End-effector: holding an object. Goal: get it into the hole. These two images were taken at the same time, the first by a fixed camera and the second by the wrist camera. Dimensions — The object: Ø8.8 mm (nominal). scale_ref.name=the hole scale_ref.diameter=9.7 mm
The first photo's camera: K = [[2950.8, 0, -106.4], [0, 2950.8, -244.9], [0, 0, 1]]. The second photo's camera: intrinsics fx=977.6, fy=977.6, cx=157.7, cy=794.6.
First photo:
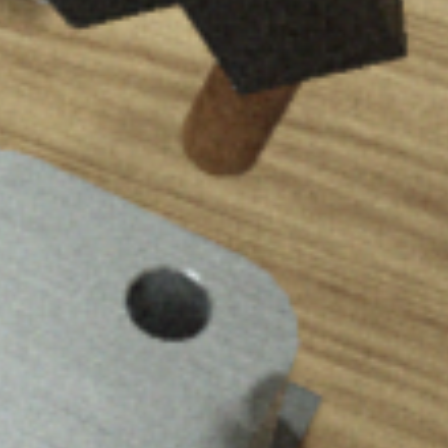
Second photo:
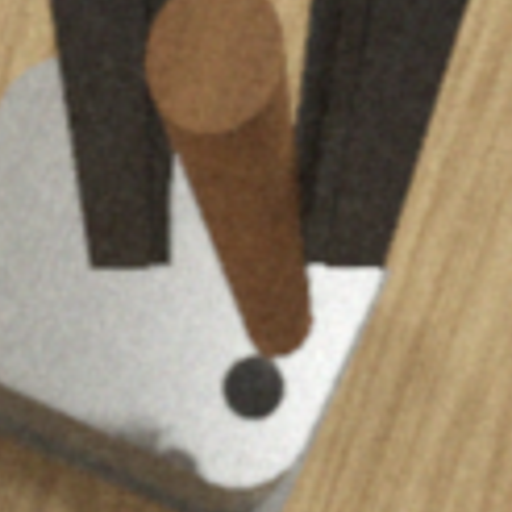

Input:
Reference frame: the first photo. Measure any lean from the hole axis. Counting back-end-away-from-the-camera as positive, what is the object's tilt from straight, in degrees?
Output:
-10 degrees
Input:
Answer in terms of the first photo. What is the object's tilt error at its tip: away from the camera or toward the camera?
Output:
The tip is off by 10° away from the camera.
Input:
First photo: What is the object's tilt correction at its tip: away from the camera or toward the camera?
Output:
The tip needs 10° toward the camera.
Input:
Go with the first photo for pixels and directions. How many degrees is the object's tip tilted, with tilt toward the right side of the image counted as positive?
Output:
-8°
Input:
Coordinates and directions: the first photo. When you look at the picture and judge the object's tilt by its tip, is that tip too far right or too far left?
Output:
The tip is too far left.
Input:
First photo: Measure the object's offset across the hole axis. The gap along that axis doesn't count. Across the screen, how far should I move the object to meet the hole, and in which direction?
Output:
1.7 mm to the left
